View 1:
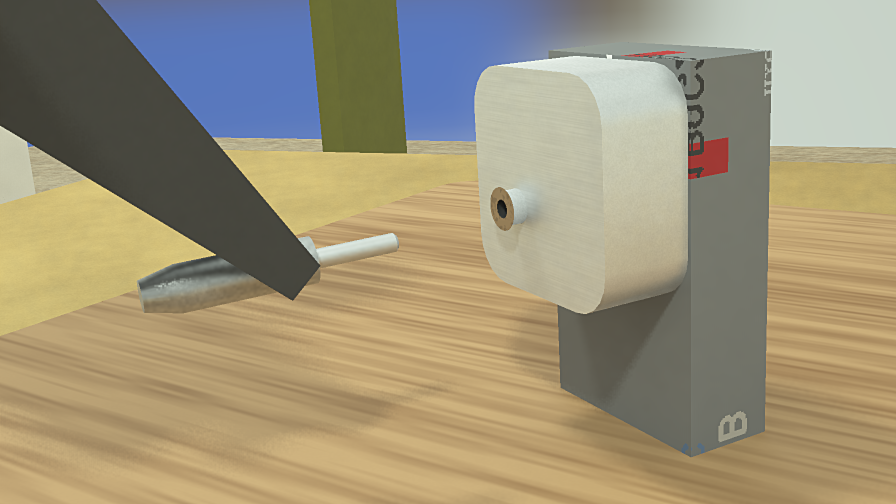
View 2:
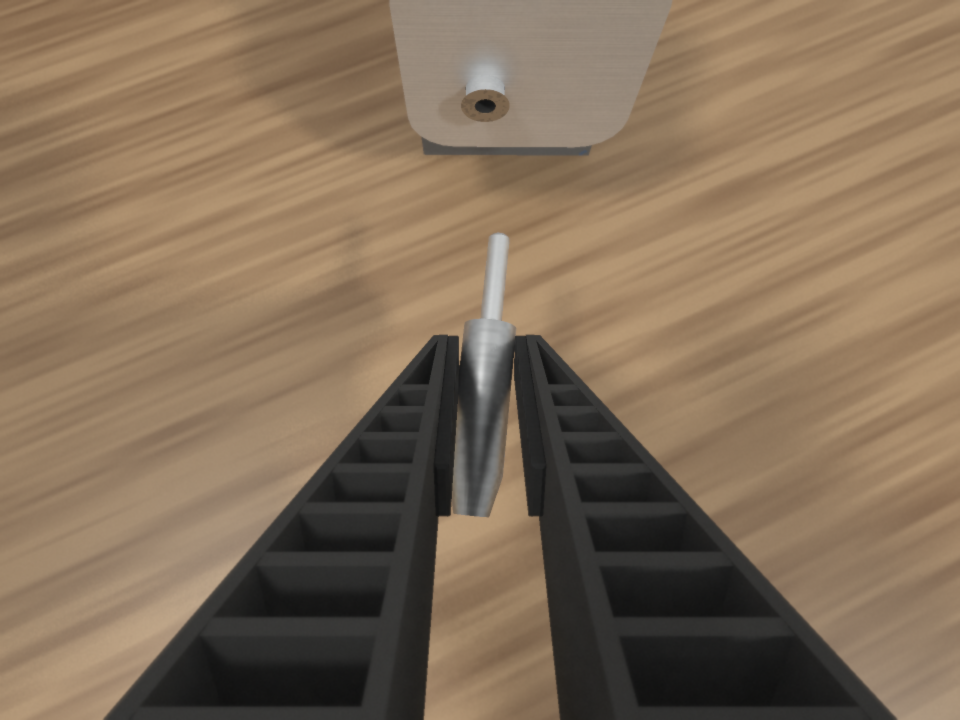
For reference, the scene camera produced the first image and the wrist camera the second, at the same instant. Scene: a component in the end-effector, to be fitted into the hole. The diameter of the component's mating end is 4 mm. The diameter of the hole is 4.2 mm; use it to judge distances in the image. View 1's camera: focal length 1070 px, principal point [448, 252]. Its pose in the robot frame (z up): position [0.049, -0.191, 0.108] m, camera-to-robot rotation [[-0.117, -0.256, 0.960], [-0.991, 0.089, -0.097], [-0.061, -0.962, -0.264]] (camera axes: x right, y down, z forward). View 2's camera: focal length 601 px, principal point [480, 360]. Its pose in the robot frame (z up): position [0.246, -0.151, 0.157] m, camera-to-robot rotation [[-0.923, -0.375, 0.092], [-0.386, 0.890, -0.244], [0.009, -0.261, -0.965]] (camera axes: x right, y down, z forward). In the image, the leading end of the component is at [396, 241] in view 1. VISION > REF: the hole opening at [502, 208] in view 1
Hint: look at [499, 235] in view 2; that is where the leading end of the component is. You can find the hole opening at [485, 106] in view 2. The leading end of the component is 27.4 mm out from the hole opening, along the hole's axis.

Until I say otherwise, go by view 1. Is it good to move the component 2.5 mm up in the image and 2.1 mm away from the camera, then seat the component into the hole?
No. Swing the component's back end 6° towards the camera, pivoting on its tip. Then make that move, and push it straight in.
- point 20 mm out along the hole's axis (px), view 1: [421, 224]
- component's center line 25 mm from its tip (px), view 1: [278, 267]
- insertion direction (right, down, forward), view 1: [0.87, -0.18, 0.46]
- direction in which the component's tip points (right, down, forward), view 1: [0.91, -0.20, 0.36]
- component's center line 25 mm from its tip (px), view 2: [486, 363]
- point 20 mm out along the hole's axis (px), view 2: [485, 196]
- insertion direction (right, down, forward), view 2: [0.00, -0.97, 0.26]
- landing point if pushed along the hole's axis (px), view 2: [498, 112]
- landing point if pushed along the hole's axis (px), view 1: [509, 219]
